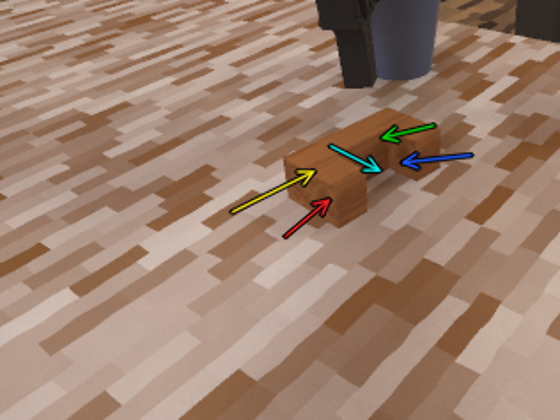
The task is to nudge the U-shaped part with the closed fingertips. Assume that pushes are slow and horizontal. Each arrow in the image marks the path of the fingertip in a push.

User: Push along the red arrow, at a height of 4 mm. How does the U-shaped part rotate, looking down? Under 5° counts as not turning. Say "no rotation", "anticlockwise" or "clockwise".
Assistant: no rotation
